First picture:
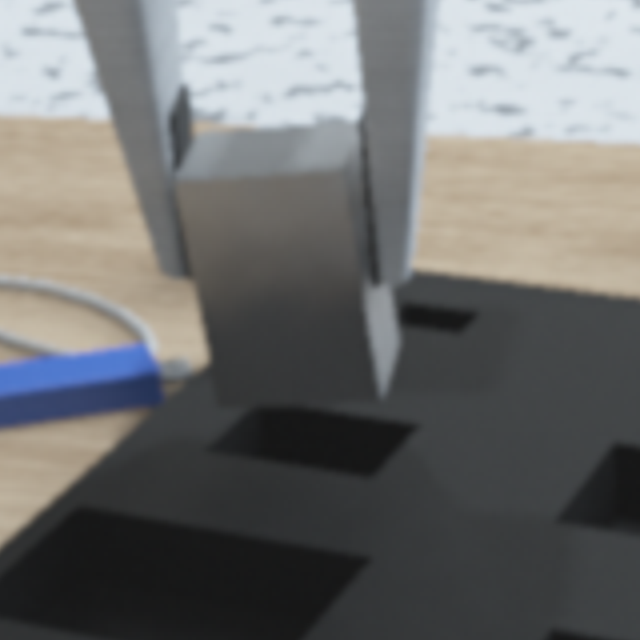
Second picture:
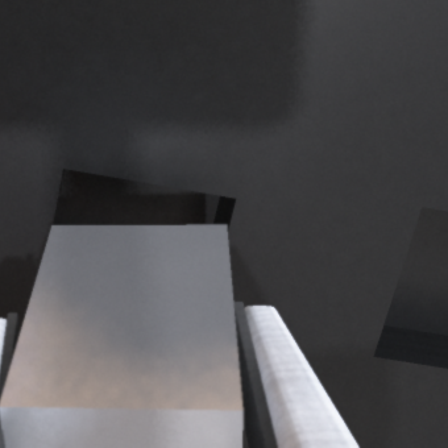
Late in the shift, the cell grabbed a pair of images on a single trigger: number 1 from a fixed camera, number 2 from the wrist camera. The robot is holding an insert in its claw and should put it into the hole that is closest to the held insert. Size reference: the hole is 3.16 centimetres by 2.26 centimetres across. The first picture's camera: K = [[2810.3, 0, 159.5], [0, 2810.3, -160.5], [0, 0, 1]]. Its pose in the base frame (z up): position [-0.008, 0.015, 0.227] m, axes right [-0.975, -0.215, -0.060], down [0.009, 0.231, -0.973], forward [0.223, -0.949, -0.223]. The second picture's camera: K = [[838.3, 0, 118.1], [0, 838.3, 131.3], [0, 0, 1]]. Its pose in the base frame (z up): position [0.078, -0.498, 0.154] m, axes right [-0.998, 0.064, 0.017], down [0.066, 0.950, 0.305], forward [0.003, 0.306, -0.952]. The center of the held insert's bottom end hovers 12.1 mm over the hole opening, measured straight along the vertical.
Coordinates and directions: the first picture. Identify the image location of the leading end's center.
(309, 375)
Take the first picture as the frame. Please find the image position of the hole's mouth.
(313, 437)
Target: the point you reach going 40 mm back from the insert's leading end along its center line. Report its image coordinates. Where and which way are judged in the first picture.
(271, 166)
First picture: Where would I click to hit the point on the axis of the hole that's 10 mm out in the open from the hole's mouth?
(311, 384)
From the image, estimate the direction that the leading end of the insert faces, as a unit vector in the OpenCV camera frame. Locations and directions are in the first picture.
[0.18, 0.94, 0.29]
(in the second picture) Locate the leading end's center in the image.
(140, 276)
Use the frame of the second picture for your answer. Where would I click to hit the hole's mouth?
(138, 240)
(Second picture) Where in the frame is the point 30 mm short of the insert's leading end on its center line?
(129, 399)
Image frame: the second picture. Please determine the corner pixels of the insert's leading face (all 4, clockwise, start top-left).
(51, 225), (226, 224), (226, 325), (60, 324)
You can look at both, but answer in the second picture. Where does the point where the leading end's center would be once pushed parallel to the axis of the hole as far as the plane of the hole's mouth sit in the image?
(138, 245)
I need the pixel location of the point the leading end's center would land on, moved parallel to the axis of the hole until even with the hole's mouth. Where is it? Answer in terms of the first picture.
(312, 440)
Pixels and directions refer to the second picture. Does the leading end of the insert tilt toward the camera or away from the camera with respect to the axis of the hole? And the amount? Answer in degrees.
toward, 5°
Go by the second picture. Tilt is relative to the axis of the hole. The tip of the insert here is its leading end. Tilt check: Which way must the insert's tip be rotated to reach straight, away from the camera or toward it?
The tip must be rotated 5° away from the camera.
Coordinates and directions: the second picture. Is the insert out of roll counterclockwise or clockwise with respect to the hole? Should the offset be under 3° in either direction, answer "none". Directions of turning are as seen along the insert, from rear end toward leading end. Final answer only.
counterclockwise
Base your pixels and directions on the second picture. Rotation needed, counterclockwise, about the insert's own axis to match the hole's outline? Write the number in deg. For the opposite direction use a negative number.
-13
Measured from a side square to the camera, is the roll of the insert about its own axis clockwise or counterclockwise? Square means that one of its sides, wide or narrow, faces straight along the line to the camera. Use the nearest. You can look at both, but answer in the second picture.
counterclockwise
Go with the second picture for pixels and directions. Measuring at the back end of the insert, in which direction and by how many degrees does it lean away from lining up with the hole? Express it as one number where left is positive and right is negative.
+6°
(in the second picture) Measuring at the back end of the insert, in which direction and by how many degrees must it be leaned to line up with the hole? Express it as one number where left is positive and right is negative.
-6°
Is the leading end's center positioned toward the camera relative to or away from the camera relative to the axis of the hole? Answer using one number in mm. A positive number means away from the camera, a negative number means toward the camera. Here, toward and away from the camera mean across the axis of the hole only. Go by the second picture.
1.0
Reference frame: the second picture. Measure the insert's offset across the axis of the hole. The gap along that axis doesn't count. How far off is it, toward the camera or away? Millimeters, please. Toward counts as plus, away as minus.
-1.0 mm
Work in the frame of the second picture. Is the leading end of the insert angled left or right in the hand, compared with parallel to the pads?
right
